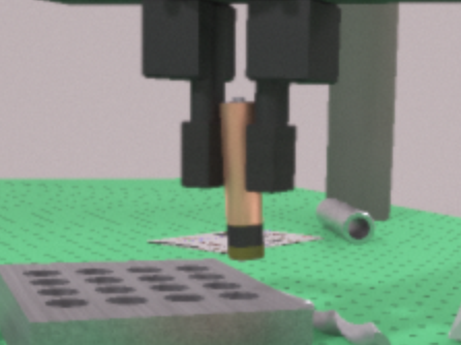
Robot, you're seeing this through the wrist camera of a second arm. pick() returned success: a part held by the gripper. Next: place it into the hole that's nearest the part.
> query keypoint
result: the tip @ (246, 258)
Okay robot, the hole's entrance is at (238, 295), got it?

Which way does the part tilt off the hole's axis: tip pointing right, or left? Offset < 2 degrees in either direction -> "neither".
right
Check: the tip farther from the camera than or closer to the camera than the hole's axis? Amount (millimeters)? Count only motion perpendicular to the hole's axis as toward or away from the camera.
Hard to tell from this view: probably between 4.0 mm closer and 10.0 mm farther. I'd look again from closer, or from another side.
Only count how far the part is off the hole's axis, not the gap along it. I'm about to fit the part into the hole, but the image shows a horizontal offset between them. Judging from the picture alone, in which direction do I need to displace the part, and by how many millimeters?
Left, 1.9 mm.
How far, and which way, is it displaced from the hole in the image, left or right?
1.9 mm right
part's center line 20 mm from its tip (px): (243, 188)
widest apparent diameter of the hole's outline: 41 px
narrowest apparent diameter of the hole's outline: 8 px
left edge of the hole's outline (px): (218, 295)
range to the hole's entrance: 28.3 cm
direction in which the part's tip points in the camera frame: [0.03, 0.98, 0.21]
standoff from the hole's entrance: 10.2 mm
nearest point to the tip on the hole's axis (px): (239, 260)
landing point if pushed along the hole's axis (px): (245, 293)
